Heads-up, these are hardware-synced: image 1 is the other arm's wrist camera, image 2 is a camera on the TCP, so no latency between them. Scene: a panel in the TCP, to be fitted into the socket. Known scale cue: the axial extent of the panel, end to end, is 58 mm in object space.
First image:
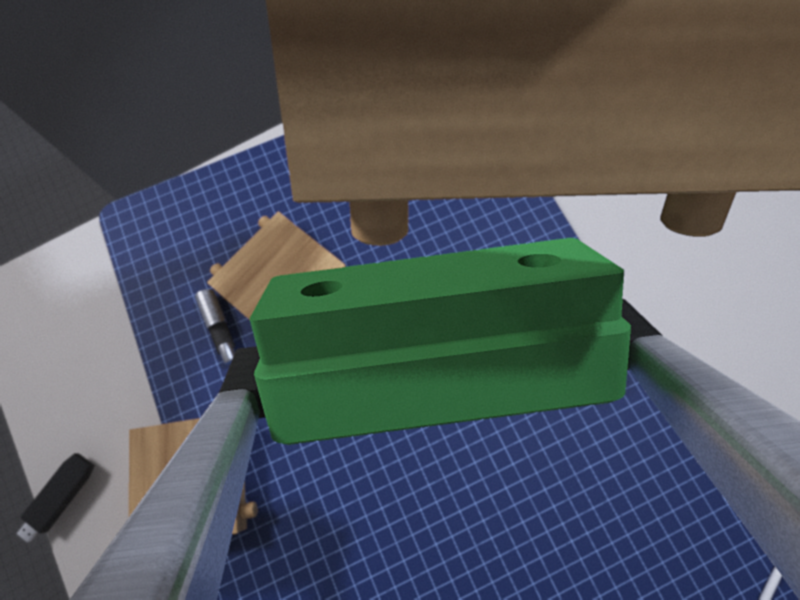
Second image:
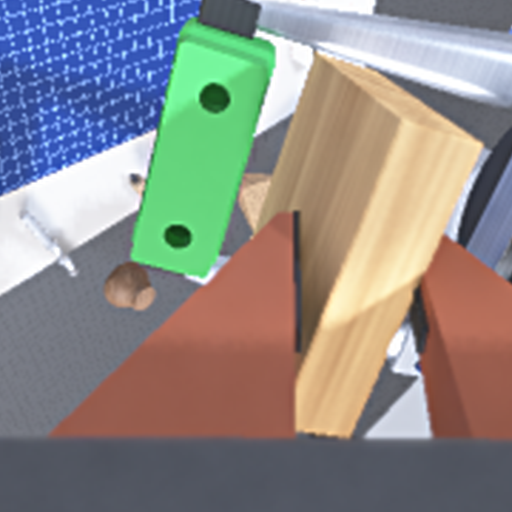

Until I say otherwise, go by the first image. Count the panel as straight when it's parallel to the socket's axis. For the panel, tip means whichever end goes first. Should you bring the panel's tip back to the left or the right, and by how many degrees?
The right, 7°

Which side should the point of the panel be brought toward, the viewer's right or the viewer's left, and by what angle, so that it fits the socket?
The viewer's right, 7°

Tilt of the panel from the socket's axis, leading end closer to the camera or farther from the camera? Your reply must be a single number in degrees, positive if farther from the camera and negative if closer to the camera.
9

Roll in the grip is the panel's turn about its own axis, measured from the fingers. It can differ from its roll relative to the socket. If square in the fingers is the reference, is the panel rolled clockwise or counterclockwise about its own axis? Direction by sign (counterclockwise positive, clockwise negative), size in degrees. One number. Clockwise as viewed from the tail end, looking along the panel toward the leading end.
-18

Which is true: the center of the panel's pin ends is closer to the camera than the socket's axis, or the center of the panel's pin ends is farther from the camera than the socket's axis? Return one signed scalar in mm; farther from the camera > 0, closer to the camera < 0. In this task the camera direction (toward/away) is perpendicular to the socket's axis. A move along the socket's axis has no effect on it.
-19.4

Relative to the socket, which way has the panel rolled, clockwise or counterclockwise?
Clockwise

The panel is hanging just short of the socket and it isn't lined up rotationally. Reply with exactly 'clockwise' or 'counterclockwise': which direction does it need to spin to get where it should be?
counterclockwise
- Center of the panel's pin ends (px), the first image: (535, 231)
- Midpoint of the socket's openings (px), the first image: (430, 274)
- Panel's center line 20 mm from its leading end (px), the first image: (565, 45)
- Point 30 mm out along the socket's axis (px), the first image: (412, 84)
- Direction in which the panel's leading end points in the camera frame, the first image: [0.01, 0.83, 0.55]
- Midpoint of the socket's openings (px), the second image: (195, 171)
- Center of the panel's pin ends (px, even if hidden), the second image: (294, 172)
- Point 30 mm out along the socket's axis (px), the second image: (179, 225)
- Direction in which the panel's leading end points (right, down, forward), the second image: [-0.22, -0.46, 0.86]
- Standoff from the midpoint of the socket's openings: 11.7 mm
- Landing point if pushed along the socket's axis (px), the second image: (294, 154)
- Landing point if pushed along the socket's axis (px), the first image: (535, 317)

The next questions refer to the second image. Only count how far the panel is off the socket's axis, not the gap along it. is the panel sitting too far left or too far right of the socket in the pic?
too far right

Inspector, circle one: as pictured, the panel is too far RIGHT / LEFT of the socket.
Right
